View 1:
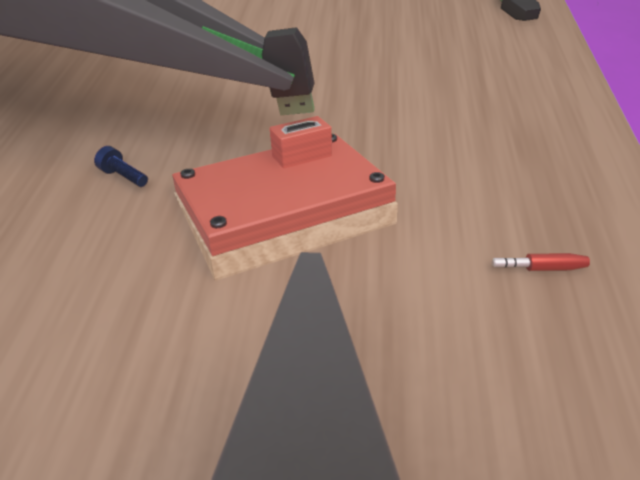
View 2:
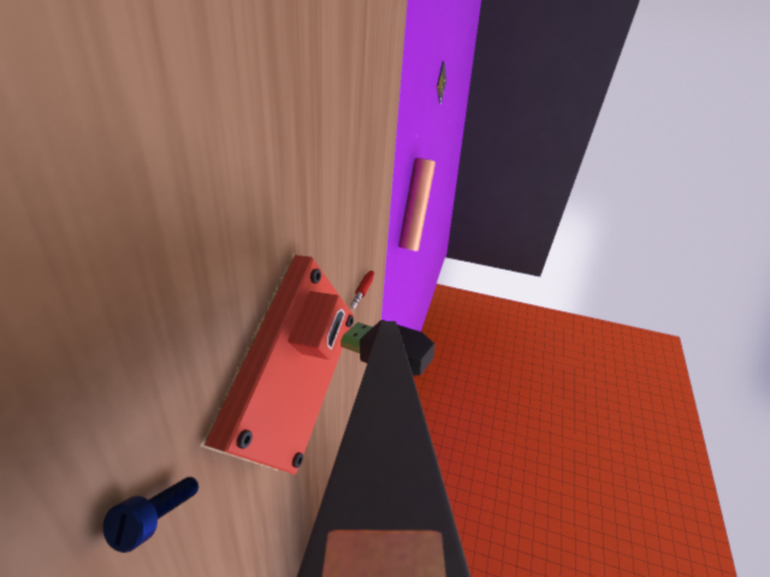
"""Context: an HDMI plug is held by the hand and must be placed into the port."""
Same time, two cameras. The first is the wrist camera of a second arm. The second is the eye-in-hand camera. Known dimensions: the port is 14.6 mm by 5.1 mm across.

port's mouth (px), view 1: (300, 126)
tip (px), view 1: (297, 111)
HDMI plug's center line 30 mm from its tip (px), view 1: (282, 39)
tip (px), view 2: (350, 332)
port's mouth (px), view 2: (335, 327)
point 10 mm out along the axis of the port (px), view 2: (358, 331)
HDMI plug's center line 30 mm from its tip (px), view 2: (421, 356)
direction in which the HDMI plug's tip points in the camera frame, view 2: [-0.88, -0.24, 0.41]
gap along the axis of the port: 7 mm
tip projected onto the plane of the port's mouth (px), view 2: (335, 329)
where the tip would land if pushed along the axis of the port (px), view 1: (298, 127)
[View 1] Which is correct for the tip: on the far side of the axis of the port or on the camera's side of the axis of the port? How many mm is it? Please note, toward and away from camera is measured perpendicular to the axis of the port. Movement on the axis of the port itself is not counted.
camera's side, 1 mm
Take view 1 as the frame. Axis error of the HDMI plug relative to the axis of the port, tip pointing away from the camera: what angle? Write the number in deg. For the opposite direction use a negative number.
3
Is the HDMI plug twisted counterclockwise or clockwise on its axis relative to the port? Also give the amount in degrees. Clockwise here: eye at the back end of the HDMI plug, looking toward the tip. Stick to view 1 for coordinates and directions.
clockwise, 34 degrees
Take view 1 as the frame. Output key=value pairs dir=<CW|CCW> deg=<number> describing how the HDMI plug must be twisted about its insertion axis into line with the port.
dir=CCW deg=34
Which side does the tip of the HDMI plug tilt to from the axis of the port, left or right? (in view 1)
right
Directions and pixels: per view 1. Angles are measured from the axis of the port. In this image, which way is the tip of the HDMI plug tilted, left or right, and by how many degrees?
Right, 8 degrees
